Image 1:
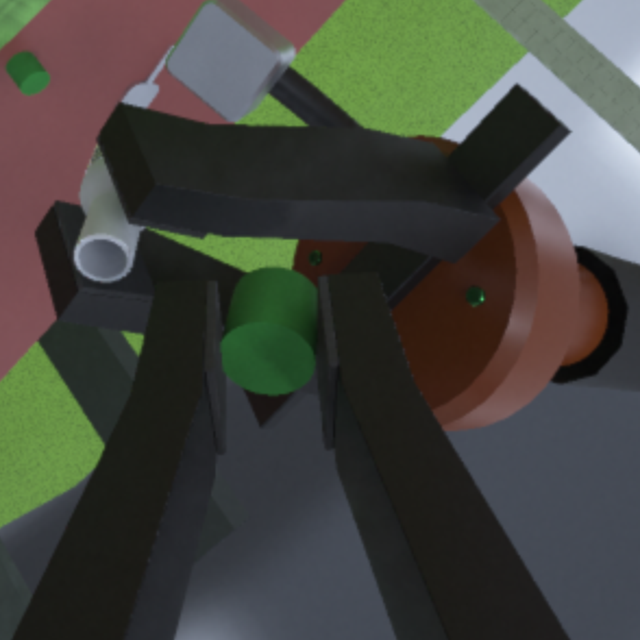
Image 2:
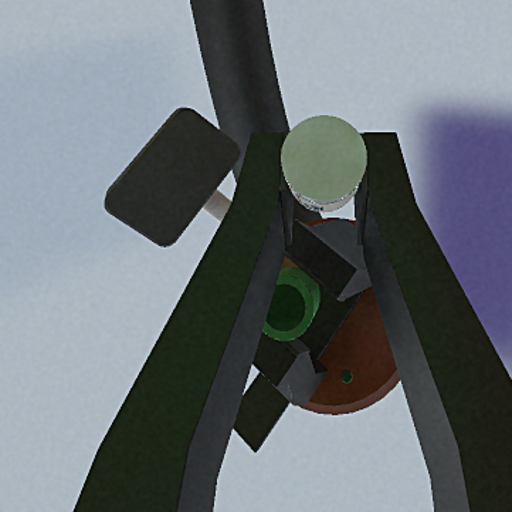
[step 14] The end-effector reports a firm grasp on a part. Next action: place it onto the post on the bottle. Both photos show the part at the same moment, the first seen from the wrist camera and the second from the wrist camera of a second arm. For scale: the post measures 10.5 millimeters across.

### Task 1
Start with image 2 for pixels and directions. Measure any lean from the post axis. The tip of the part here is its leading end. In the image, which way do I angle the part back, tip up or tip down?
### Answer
Tip up
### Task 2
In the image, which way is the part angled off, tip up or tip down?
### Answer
Tip down
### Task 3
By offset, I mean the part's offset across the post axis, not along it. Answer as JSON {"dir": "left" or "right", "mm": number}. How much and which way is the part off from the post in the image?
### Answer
{"dir": "left", "mm": 10.5}
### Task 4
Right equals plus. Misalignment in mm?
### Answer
-10.5 mm
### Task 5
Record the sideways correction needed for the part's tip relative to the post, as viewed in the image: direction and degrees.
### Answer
Right, 6°
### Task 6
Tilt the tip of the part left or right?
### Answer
Right
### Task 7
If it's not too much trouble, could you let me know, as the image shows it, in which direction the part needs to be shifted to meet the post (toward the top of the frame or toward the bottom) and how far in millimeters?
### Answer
Toward the top of the frame, 30.6 mm
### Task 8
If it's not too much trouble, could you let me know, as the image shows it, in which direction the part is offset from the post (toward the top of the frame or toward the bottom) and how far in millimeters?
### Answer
Toward the bottom of the frame, 30.6 mm
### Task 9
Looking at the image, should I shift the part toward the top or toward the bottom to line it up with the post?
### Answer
Shift it toward the top of the image.
